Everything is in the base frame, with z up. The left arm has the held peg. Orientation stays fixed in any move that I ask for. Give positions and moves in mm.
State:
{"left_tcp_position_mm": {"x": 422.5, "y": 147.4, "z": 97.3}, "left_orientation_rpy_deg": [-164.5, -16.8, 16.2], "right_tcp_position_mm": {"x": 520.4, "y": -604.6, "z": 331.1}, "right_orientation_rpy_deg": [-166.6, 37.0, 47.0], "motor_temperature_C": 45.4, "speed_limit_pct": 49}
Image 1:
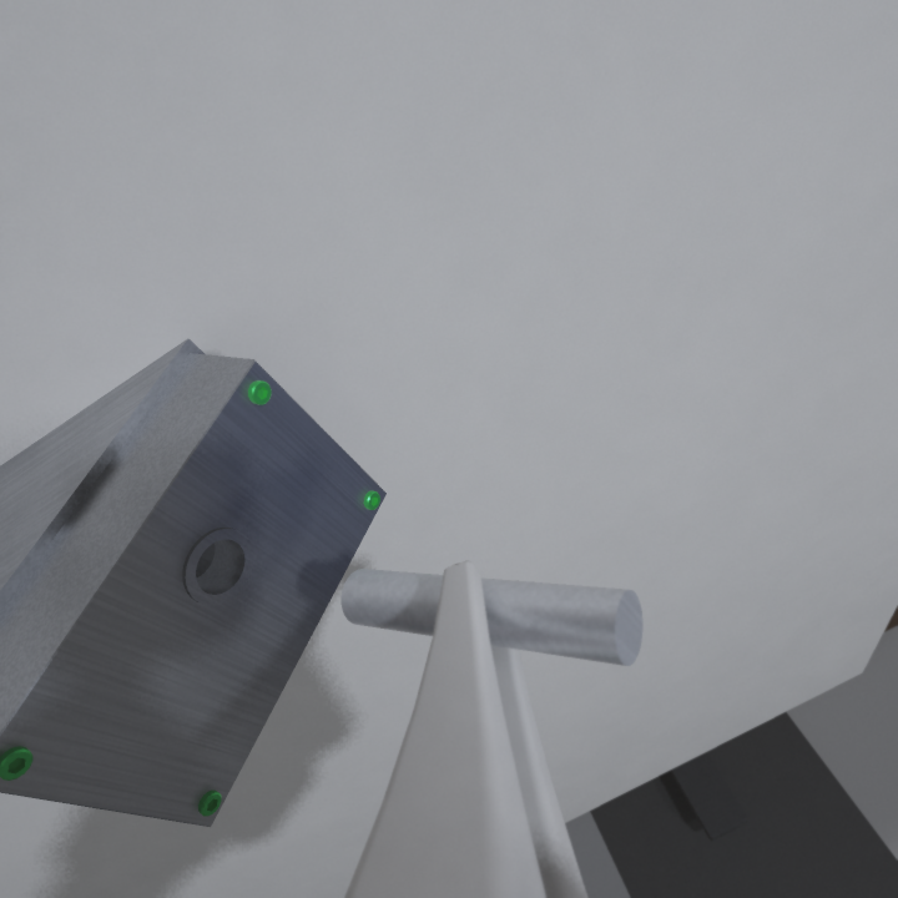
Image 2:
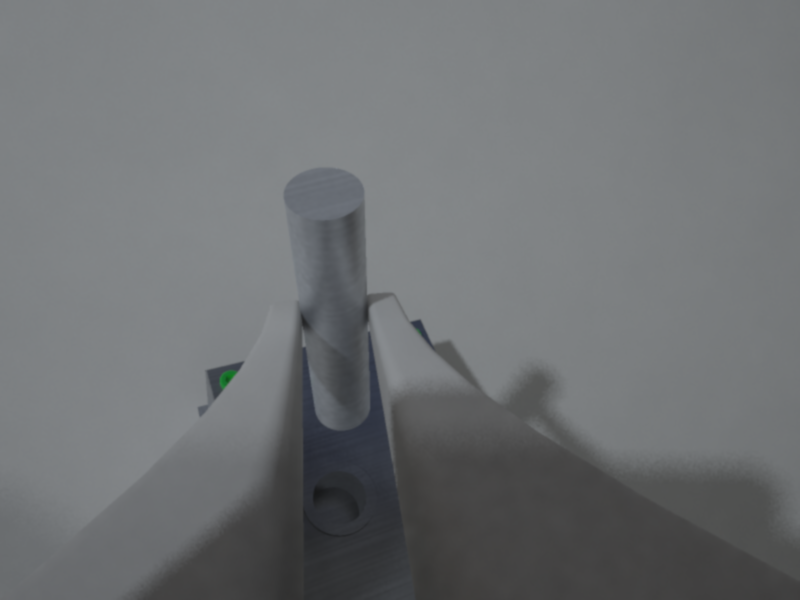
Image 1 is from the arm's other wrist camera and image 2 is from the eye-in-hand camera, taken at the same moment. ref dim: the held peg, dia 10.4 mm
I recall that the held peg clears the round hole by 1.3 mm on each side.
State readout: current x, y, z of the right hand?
{"x": 520.4, "y": -604.6, "z": 331.1}
